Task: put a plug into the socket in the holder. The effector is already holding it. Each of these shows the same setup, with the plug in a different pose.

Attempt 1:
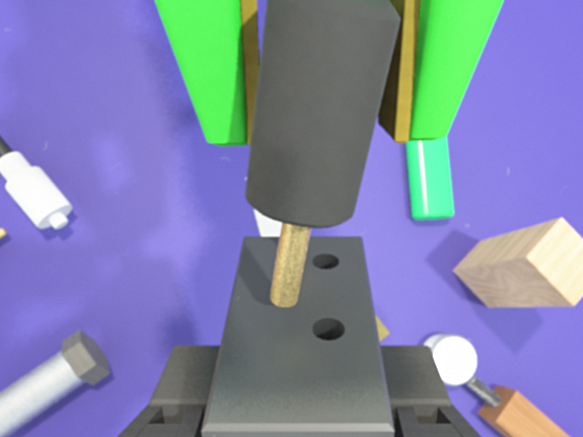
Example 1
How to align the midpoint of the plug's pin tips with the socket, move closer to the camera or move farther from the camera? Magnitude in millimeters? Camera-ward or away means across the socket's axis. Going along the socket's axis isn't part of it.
2.8 mm closer
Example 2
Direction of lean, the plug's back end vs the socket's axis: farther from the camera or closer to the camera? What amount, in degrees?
2° farther
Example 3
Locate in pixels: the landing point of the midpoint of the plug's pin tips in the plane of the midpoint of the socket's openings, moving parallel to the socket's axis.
(290,282)

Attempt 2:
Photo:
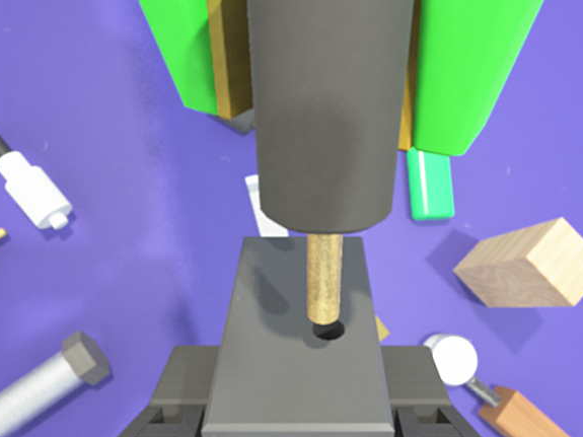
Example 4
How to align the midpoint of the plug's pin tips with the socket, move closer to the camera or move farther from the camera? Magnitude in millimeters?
6.6 mm farther
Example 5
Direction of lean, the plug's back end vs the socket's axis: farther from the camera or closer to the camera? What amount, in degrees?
0°
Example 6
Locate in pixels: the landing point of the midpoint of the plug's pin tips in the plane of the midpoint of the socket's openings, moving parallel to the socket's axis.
(322,316)

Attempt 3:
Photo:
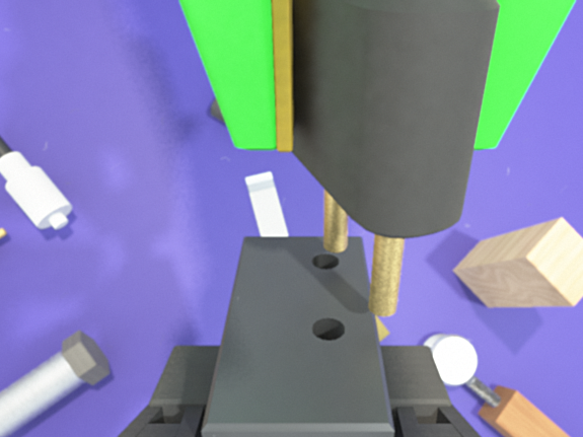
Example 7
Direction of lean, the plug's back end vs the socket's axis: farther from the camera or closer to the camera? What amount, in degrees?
0°
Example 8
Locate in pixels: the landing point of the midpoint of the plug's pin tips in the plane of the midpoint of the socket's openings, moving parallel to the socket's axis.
(355,292)

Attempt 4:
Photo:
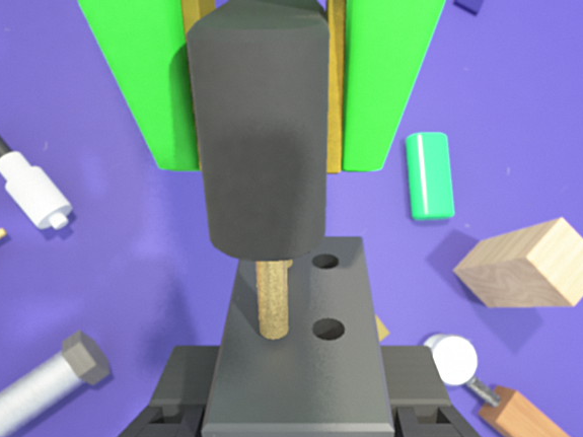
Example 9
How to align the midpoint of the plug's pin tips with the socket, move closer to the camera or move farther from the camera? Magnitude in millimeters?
1.4 mm farther
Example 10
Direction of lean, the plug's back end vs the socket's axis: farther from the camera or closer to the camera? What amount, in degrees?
2° farther
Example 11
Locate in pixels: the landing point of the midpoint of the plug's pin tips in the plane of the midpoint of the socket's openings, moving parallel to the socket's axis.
(277,297)

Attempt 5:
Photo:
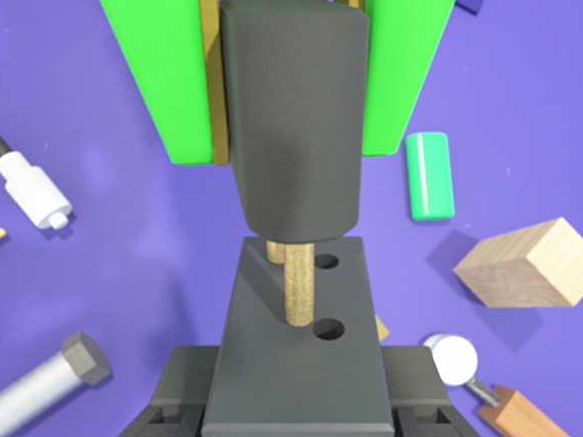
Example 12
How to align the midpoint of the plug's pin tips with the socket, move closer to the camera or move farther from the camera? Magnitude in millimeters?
0.1 mm closer
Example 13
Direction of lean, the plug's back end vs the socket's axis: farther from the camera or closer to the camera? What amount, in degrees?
3° farther
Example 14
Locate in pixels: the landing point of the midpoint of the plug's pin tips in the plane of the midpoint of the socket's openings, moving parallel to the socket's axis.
(288,292)

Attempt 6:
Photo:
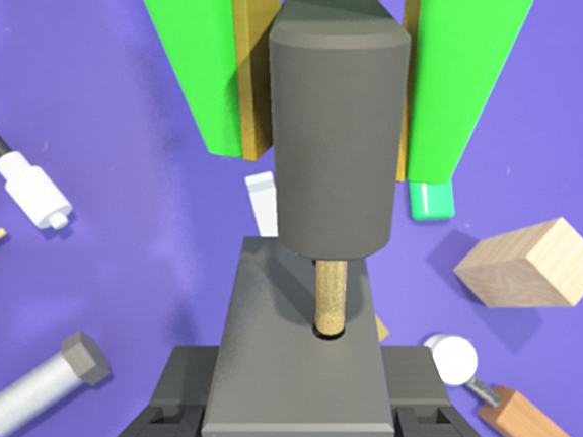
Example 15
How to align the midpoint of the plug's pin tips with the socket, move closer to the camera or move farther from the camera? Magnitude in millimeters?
0.0 mm
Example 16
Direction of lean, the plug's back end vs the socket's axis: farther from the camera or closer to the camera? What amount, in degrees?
0°
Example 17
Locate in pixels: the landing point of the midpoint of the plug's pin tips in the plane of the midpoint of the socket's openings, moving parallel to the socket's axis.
(328,292)

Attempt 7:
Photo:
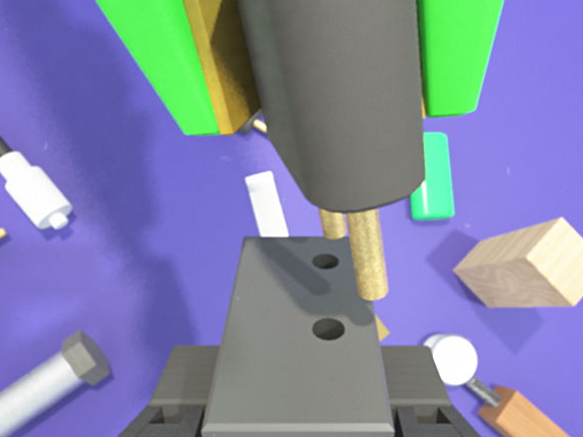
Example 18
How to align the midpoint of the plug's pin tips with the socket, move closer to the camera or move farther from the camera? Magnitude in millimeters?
1.7 mm farther
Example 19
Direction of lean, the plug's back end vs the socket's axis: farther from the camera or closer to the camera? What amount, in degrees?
0°
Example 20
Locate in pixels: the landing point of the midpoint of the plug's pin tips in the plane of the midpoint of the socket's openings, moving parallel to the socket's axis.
(350,299)

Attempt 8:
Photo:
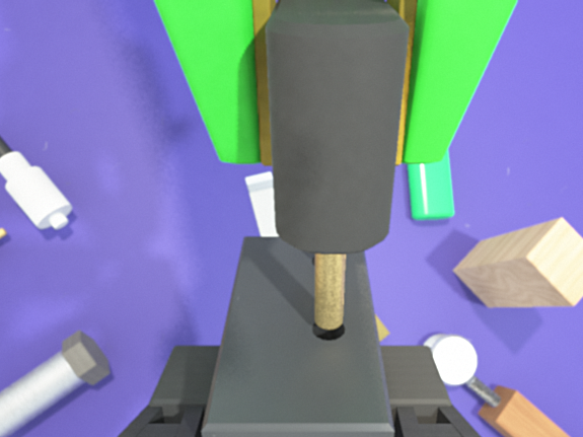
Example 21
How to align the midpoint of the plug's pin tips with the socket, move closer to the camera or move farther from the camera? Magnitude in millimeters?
0.0 mm
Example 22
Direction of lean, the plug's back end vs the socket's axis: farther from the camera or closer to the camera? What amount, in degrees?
0°
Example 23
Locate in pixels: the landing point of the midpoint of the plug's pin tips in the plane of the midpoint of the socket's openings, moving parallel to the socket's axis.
(326,292)
